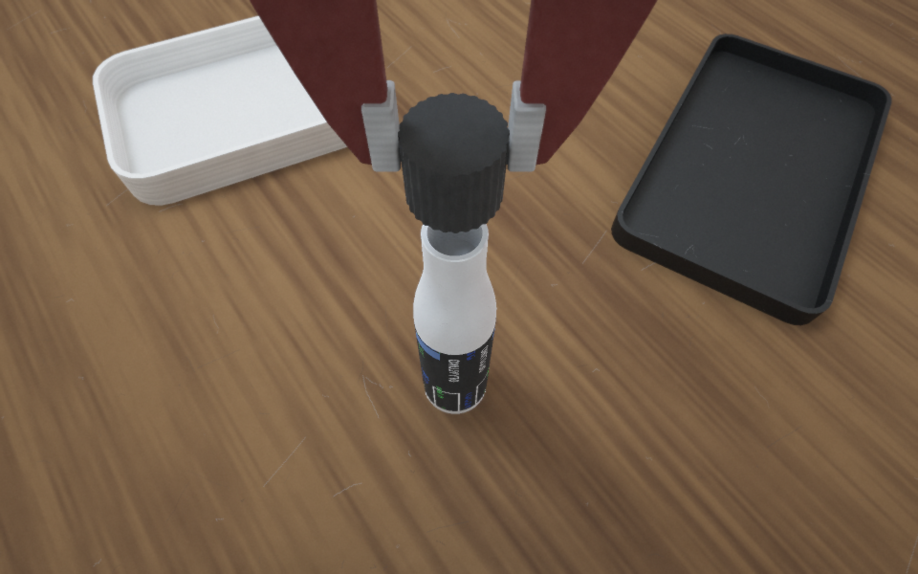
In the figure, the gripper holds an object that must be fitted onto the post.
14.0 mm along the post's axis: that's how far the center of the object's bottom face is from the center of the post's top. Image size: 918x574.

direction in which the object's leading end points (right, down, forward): [0.00, 0.48, 0.88]
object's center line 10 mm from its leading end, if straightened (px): (454, 163)

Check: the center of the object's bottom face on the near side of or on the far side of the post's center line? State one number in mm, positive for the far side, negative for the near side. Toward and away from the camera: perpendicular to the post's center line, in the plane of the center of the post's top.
+1

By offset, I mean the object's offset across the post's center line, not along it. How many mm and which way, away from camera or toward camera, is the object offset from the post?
1 mm away from the camera.
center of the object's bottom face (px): (454, 192)
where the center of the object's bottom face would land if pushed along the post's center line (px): (454, 227)
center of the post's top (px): (454, 232)
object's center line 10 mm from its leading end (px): (454, 163)
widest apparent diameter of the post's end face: 68 px
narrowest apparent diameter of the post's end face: 56 px

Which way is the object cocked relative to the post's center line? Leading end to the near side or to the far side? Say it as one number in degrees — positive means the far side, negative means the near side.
0
